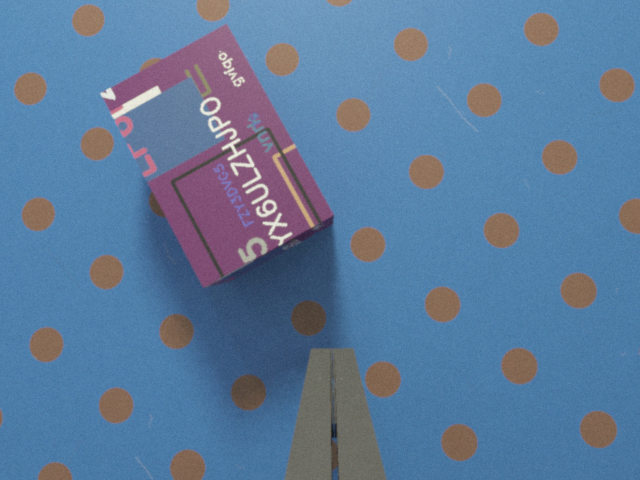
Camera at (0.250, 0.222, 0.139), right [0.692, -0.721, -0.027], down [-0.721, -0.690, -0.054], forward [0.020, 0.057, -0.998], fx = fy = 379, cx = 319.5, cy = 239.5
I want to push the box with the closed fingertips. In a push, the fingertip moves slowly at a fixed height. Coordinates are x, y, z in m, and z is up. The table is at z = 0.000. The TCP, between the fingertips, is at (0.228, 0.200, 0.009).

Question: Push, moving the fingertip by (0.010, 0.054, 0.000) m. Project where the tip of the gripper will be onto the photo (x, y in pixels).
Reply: (238, 224)

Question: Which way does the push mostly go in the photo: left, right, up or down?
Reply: up

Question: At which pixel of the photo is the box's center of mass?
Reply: (227, 164)

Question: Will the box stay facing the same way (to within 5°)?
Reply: No.
